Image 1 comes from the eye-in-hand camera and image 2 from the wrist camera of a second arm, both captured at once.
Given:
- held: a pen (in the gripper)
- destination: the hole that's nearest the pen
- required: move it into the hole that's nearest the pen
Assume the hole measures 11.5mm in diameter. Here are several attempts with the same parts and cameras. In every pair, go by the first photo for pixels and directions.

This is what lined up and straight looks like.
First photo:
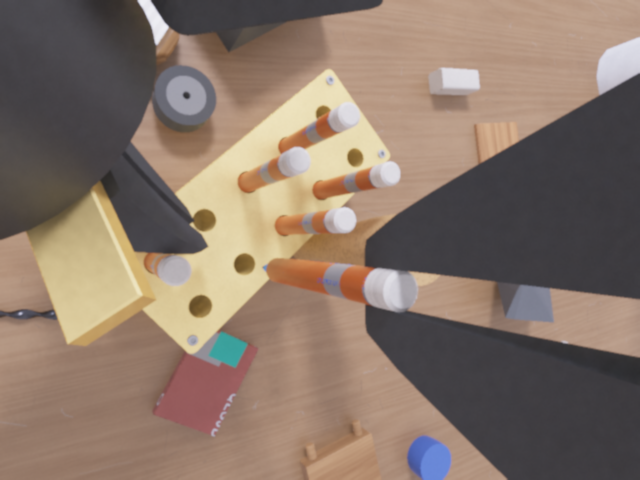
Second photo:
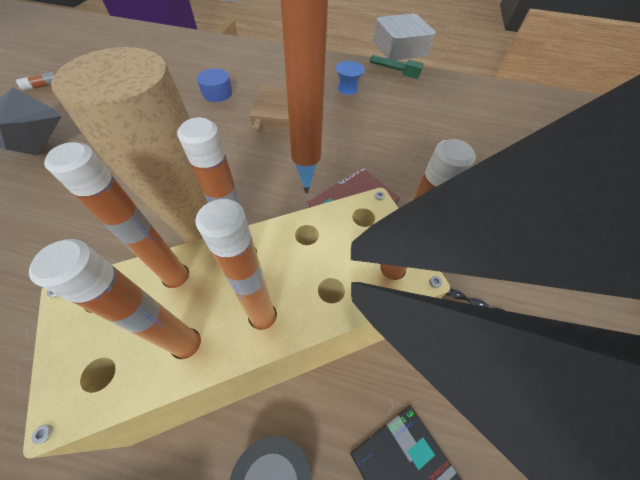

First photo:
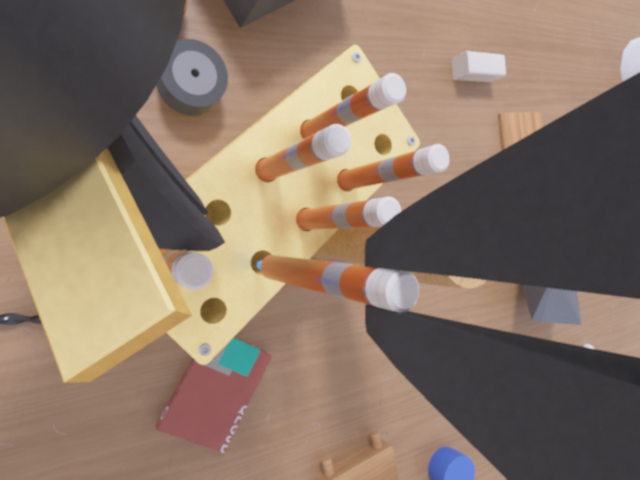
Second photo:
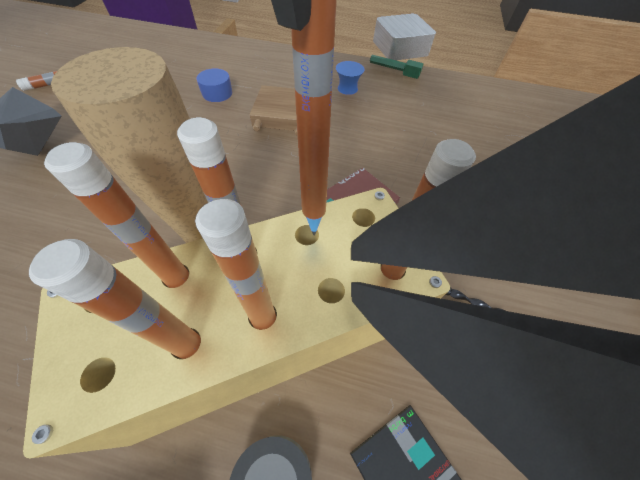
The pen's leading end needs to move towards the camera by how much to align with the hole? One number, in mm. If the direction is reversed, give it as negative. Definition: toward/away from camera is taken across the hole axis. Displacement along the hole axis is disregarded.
-3
